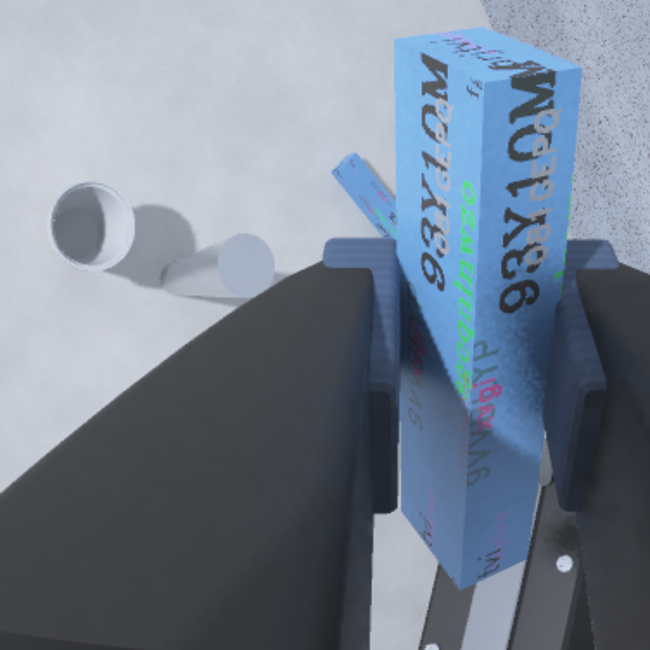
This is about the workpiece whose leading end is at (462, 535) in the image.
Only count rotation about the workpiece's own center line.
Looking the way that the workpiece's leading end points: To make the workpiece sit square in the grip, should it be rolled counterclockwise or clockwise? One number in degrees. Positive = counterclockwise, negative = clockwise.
-28
